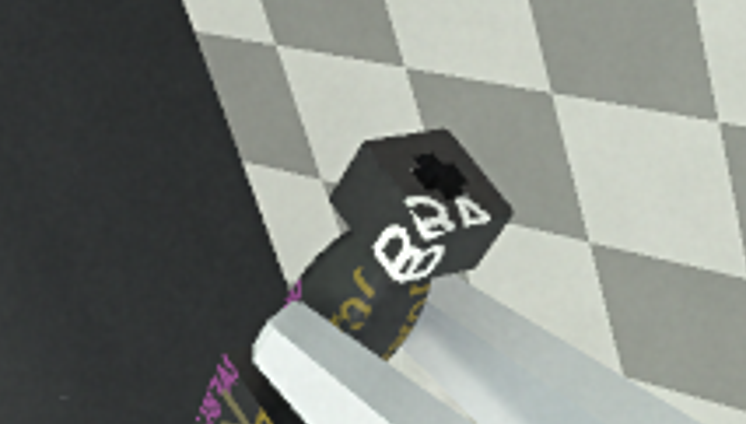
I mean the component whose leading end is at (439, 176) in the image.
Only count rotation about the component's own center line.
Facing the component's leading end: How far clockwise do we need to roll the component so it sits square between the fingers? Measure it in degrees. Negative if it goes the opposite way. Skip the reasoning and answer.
-20
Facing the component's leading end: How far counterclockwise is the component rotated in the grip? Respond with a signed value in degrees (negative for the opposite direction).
-20
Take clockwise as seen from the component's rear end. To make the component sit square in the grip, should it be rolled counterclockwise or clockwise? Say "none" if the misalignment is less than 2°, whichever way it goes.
Clockwise
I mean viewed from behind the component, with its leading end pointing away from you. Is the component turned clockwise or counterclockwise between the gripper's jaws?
Counterclockwise
